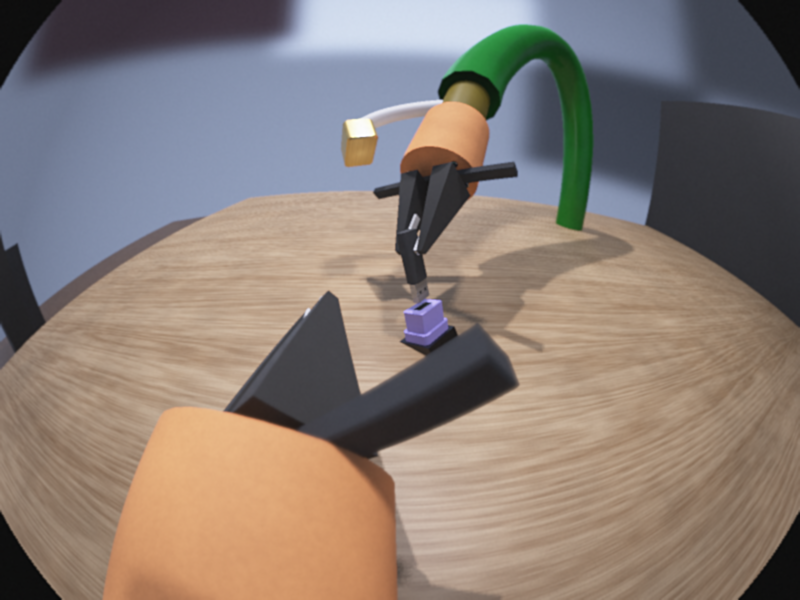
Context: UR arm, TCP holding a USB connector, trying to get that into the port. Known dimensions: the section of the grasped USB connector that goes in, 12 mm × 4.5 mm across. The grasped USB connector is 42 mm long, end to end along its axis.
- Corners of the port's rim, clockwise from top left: (413, 309), (425, 301), (431, 302), (420, 310)

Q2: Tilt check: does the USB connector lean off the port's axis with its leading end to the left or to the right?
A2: Right
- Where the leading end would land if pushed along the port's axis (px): (422, 306)
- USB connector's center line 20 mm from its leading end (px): (414, 267)
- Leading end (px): (421, 299)
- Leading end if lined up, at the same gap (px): (421, 299)
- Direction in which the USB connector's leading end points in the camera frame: [0.23, 0.91, 0.35]

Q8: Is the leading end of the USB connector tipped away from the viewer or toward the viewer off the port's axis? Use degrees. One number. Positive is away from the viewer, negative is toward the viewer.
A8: +1.2
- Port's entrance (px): (422, 306)

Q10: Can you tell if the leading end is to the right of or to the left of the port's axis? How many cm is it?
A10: 0.00 cm
